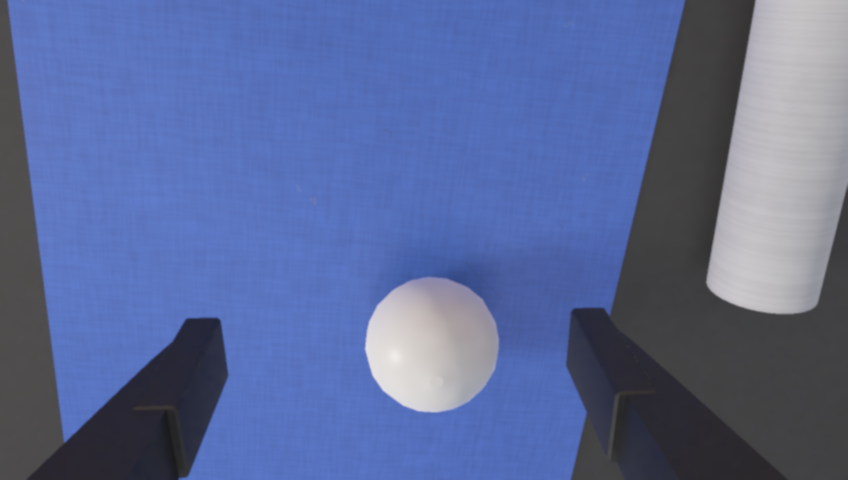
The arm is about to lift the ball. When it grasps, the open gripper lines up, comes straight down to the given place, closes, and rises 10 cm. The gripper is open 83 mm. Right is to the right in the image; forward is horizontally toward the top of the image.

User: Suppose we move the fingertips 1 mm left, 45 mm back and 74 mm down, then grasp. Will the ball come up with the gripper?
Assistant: Yes
